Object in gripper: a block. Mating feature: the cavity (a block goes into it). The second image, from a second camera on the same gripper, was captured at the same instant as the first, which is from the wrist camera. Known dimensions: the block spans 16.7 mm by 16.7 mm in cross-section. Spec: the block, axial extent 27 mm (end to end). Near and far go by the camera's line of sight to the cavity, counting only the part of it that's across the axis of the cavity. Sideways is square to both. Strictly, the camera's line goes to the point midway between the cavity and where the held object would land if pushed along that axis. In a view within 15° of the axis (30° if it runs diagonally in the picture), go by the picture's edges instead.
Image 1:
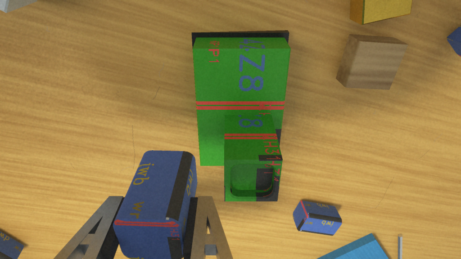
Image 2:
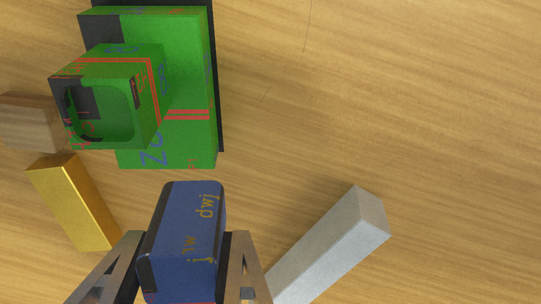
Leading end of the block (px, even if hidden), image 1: (171, 169)
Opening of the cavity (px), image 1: (252, 182)
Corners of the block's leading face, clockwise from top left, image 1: (143, 150), (193, 151), (196, 187), (150, 186)
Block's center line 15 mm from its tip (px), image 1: (160, 205)
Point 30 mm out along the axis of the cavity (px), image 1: (258, 245)
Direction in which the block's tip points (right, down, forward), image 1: [0.04, -0.57, 0.82]
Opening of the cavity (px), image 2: (99, 116)
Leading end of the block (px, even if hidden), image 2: (195, 203)
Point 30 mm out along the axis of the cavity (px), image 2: (42, 179)
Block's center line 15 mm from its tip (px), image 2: (187, 242)
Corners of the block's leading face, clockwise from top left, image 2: (162, 181), (221, 180), (225, 224), (171, 225)
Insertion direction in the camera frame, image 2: [0.00, -0.54, 0.84]
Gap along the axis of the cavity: 0.0155 m
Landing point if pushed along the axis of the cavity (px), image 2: (204, 171)
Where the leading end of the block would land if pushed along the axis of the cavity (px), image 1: (177, 142)
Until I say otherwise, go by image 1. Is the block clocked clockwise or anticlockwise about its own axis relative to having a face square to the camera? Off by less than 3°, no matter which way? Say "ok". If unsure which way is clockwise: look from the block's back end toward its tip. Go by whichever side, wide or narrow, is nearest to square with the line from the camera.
Anticlockwise
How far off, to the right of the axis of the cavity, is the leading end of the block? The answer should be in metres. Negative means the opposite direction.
-0.0295
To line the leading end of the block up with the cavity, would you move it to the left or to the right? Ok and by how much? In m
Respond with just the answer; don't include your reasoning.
0.0295 m right
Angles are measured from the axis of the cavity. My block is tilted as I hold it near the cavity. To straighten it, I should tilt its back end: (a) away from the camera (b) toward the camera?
b
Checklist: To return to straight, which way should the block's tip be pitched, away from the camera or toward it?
The tip should be pitched 2° away from the camera.
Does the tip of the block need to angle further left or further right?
Further left
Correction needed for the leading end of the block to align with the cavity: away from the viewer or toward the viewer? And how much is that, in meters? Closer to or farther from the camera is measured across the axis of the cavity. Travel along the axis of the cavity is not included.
0.0178 m away
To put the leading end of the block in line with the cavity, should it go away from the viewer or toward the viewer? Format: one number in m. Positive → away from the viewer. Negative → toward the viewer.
0.0178
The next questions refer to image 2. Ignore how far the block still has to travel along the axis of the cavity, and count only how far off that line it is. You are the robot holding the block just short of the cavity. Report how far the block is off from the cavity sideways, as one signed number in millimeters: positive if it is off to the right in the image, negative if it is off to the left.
+34.4 mm
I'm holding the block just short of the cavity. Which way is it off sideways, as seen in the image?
Right.
